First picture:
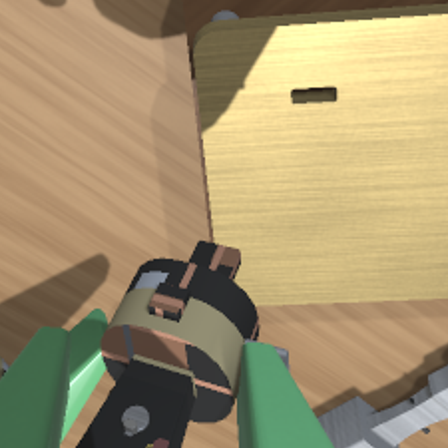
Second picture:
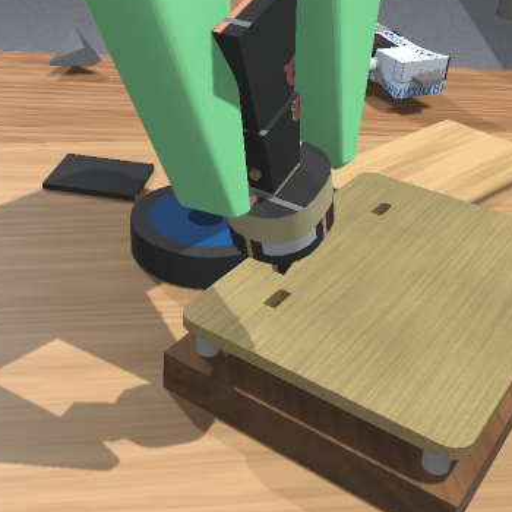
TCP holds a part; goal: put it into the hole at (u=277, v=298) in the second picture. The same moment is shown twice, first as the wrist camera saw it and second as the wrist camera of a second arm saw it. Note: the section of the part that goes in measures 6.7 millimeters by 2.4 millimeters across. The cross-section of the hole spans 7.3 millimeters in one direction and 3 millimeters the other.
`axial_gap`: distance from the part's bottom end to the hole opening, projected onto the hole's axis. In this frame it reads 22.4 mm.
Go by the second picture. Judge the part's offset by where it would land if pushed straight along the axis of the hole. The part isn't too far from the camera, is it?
No, it isn't.

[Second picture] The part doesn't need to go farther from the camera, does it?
Yes, it does.

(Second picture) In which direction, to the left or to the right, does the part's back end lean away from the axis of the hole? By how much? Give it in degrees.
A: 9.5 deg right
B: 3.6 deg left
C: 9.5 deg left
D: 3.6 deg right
C

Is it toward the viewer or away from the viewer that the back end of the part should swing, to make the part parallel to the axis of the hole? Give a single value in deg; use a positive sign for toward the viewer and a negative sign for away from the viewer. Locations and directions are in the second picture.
-18.6

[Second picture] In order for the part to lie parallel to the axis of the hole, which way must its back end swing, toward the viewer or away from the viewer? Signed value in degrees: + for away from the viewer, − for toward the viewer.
18.6

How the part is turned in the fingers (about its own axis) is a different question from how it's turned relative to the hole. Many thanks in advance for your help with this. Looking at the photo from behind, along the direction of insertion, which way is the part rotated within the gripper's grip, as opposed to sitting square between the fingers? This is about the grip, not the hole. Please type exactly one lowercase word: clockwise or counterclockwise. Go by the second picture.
counterclockwise

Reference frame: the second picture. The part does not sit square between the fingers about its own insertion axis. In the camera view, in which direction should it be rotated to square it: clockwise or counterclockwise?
Clockwise
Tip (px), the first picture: (220, 250)
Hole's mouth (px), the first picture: (314, 95)
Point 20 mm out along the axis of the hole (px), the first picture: (331, 181)
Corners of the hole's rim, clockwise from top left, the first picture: (291, 89), (336, 86), (336, 101), (292, 104)
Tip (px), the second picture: (287, 261)
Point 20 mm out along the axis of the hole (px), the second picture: (286, 219)
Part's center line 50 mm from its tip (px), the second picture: (254, 30)
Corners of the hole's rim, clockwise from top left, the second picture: (262, 303), (280, 288), (291, 293), (274, 308)
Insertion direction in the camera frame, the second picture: [-0.02, 0.85, 0.52]
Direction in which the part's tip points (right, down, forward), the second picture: [0.20, 0.66, 0.72]
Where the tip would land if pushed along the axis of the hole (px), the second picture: (276, 355)
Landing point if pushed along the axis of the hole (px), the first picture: (216, 149)
